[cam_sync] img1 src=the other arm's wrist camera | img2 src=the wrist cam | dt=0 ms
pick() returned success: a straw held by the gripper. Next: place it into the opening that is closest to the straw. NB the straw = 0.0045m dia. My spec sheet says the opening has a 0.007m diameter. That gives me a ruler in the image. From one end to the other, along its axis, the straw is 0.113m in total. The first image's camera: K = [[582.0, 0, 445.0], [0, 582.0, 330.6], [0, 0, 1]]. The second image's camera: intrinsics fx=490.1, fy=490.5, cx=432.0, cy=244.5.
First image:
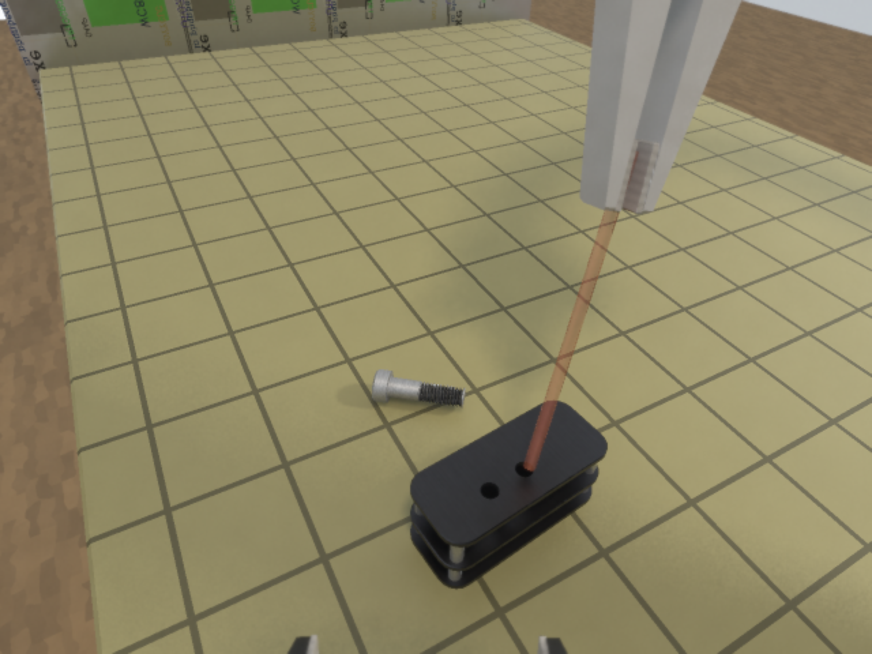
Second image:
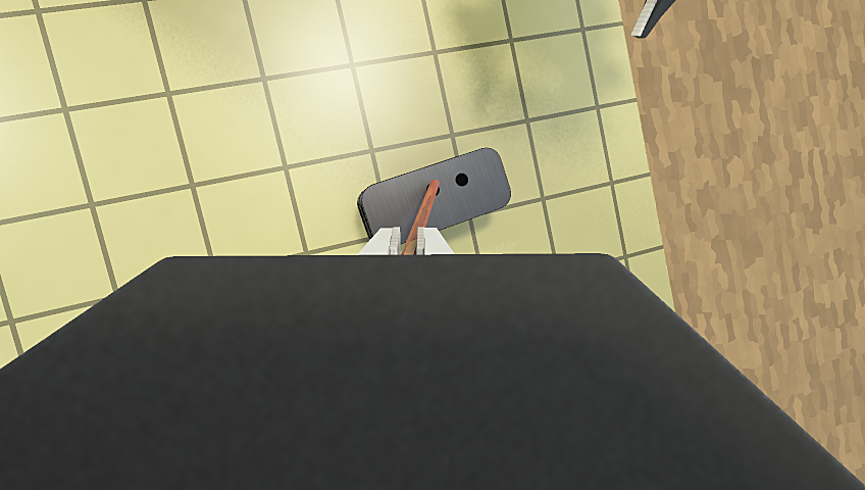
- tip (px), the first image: (529,467)
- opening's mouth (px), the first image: (524,469)
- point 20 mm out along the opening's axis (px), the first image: (531,435)
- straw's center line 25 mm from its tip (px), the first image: (548,406)
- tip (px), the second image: (434,183)
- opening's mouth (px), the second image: (432,189)
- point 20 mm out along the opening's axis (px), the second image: (442,186)
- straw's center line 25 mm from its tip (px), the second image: (430,195)
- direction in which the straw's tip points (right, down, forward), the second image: [0.08, -0.33, 0.94]
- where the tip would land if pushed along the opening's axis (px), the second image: (432,184)
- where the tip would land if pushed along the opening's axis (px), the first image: (527,474)
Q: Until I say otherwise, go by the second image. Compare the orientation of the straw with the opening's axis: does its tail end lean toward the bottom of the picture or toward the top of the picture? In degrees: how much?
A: 17° down
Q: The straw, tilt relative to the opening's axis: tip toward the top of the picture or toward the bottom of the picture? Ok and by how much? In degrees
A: 17° up
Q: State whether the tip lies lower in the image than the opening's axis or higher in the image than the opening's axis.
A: higher
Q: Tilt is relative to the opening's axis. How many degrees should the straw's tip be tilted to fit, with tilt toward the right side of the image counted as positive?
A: -17°
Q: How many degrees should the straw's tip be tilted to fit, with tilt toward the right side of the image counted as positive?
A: -17°
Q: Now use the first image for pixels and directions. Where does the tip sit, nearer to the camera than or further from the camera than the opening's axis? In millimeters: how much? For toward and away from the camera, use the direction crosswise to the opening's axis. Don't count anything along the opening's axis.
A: 2.1 mm nearer
